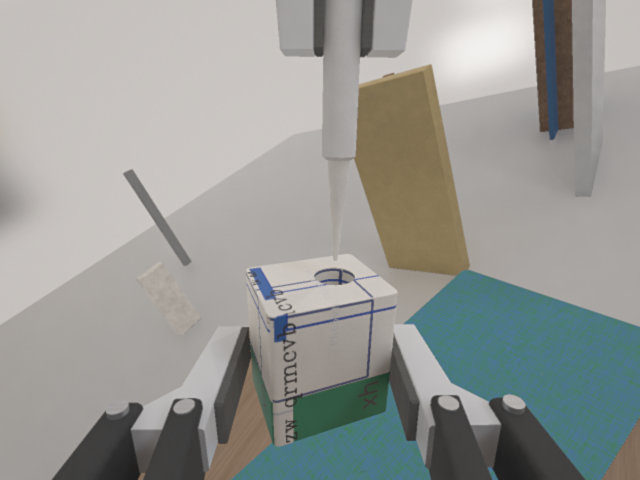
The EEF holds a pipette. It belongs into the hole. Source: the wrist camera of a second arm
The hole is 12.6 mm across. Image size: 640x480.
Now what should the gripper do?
It's lined up and straight, so guide it straight in.
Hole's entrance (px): (334, 275)
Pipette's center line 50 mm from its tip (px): (340, 80)
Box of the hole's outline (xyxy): [314, 267, 354, 285]
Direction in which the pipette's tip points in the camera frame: [-0.01, 0.94, 0.34]
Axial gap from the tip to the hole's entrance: 5.0 mm
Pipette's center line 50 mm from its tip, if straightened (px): (340, 80)
